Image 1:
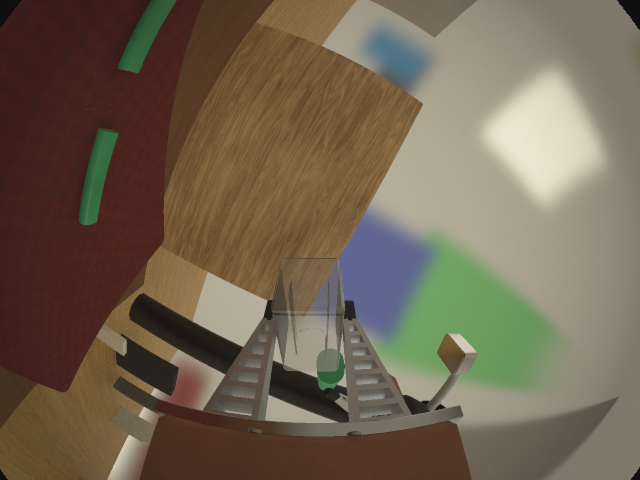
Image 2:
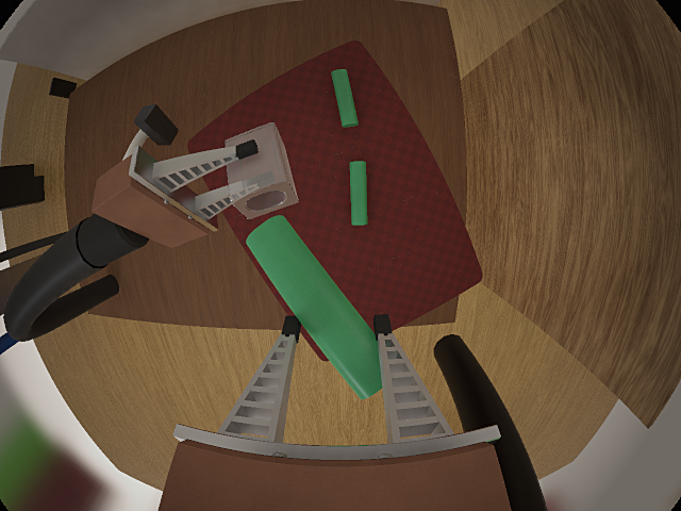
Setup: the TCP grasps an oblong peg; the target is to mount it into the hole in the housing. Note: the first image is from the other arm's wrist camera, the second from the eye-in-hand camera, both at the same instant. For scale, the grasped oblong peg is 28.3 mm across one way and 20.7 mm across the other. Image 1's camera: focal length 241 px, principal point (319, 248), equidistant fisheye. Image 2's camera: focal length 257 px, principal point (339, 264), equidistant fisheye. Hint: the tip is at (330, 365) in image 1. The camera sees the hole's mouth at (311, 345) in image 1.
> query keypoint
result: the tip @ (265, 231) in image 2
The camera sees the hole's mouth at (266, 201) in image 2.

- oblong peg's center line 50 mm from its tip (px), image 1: (328, 373)
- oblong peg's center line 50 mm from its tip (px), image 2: (313, 297)
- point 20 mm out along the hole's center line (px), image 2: (271, 227)
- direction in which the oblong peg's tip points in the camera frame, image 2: [-0.61, -0.77, 0.20]
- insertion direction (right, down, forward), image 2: [-0.28, -0.94, 0.21]
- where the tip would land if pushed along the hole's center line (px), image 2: (258, 193)
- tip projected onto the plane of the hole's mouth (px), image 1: (331, 345)
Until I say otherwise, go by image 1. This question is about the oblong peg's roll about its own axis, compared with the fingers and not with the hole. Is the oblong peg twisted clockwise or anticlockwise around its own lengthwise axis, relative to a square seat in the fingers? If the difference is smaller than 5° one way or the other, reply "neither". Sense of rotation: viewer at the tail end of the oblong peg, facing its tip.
neither
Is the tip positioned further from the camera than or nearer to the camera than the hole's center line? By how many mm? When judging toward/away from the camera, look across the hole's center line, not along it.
nearer, 0.3 mm
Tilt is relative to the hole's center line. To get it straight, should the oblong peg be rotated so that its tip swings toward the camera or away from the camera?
Away from the camera
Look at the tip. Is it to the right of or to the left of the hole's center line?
right
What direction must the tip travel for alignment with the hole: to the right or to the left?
left
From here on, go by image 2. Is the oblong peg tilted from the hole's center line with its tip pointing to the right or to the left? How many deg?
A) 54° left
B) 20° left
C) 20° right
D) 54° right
B
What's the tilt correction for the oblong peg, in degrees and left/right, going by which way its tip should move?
20° right
